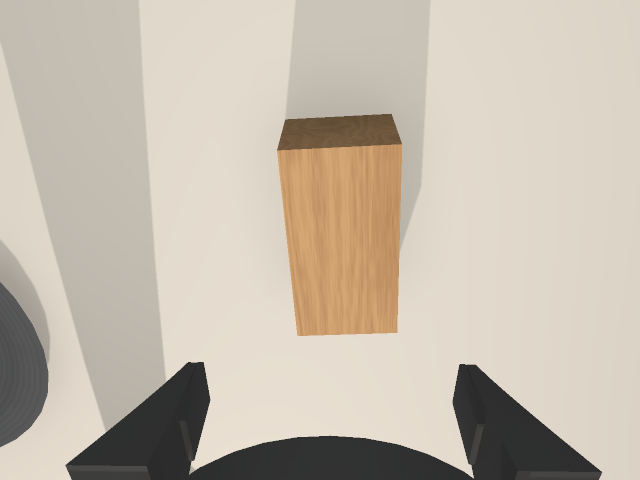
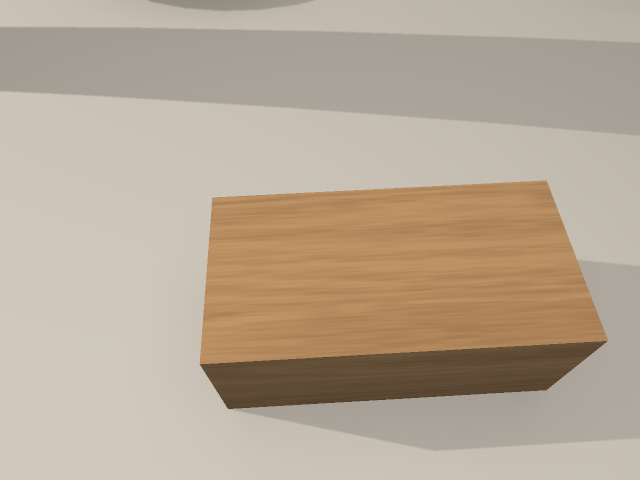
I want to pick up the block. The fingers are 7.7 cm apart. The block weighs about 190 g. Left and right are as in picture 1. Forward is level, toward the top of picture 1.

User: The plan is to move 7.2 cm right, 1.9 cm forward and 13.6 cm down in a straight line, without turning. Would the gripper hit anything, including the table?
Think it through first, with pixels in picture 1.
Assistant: Path of the gripper's tip: (330, 381) to (469, 161)
Height above the table: 15.5 cm to 1.9 cm
After 12.4 cm, a finger hits the block at (366, 204).
Answer: Yes
